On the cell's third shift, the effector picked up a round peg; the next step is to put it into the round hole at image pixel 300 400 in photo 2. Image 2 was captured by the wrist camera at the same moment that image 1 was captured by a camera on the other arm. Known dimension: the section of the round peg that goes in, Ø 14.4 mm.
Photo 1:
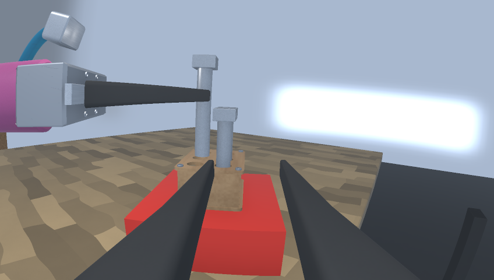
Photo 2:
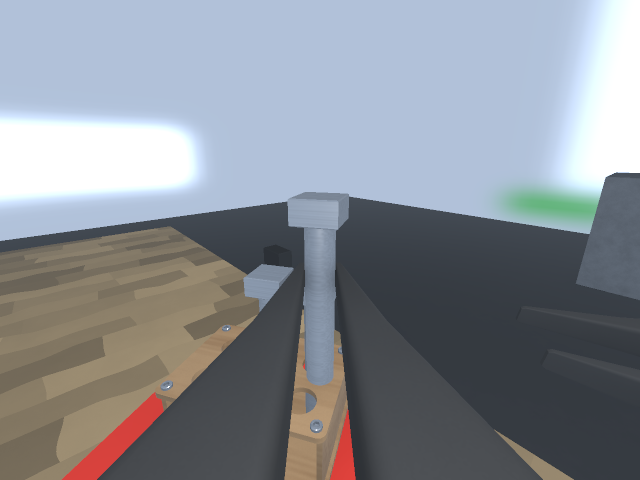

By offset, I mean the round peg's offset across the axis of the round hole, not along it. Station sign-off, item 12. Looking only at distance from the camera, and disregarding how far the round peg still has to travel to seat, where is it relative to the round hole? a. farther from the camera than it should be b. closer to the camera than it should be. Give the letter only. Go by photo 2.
a
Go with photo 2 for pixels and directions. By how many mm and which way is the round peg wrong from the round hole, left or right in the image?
10.5 mm right
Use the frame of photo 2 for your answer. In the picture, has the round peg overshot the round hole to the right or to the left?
It has overshot to the right.
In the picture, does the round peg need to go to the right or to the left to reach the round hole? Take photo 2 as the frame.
It needs to go to the left.
